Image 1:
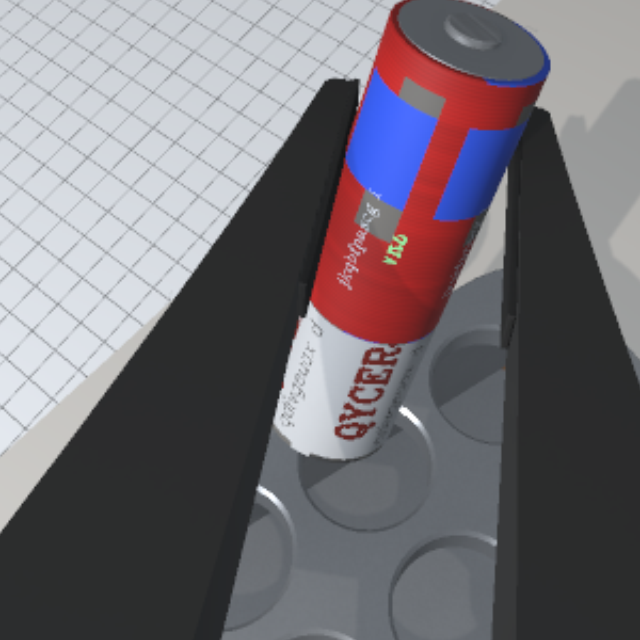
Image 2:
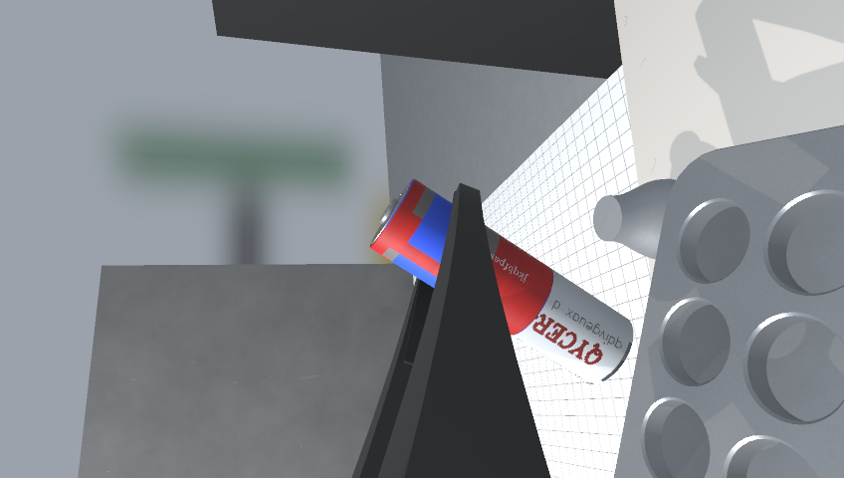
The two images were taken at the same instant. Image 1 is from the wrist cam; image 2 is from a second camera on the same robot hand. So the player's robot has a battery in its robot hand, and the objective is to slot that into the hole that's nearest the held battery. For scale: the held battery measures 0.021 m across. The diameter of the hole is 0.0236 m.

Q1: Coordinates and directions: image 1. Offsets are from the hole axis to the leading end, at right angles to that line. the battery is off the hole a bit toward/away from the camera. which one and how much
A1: toward, 2.3 mm
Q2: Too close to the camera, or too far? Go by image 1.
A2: Too close.
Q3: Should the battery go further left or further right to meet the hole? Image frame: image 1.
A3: right
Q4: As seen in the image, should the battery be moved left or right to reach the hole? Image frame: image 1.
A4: Right
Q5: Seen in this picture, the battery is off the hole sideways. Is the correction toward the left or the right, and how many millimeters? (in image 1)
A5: Toward the right, 7.5 mm
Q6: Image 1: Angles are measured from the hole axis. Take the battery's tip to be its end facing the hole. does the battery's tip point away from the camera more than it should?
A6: no
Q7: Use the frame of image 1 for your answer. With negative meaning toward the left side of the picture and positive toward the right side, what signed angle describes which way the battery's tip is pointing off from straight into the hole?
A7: -11°
